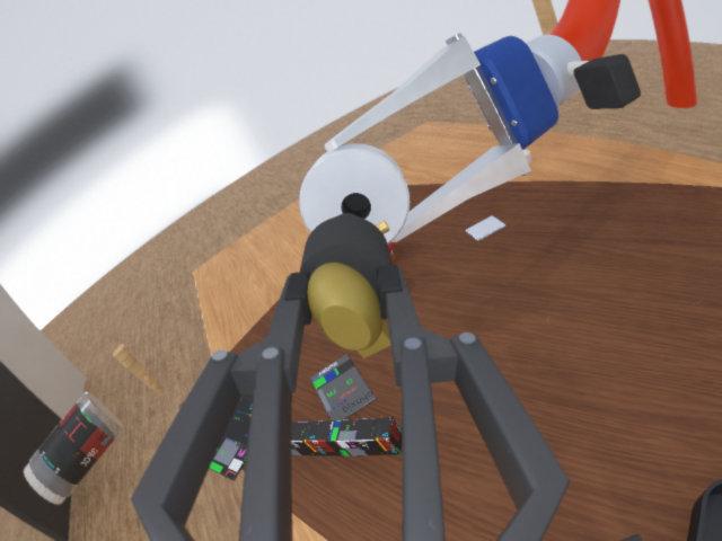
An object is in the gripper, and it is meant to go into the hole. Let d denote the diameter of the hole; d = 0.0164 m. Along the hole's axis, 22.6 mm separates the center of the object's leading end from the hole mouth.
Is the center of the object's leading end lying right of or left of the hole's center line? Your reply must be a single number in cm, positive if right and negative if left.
-0.3
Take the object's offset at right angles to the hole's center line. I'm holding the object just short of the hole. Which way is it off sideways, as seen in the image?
Left.
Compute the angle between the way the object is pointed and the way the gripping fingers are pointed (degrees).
0°
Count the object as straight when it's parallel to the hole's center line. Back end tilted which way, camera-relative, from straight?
Away from the camera.
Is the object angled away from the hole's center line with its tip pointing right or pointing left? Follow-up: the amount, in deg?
left, 4°
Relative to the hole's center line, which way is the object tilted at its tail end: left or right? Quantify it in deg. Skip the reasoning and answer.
right, 4°
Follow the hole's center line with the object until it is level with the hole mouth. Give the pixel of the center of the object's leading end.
(349, 213)
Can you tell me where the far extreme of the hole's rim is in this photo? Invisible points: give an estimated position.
(353, 220)
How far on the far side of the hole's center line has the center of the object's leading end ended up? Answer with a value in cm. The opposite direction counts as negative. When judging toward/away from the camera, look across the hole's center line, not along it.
0.4
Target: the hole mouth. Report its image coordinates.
(356, 207)
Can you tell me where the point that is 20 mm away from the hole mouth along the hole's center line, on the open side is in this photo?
(354, 218)
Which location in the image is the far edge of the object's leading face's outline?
(344, 239)
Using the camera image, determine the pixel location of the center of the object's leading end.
(346, 226)
